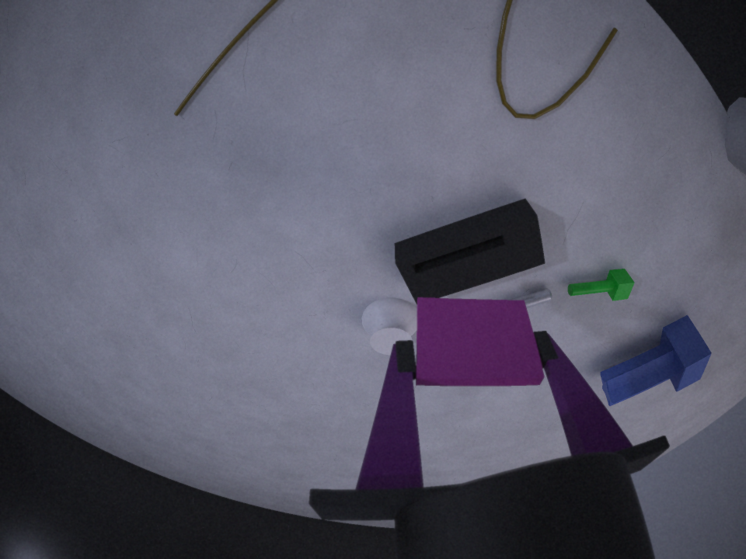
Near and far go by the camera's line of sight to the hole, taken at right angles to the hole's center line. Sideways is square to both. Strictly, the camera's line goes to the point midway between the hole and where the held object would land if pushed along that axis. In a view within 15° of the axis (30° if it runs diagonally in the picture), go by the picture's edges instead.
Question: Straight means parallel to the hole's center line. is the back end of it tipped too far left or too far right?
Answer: left
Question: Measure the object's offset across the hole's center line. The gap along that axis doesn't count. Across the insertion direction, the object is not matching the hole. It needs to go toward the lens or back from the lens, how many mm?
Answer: Toward the lens, 3.2 mm.
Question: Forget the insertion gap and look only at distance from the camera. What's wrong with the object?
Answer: Too far from the camera.
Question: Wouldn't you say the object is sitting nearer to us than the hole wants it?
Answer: No
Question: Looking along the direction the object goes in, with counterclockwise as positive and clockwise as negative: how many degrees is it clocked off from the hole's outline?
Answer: -22°
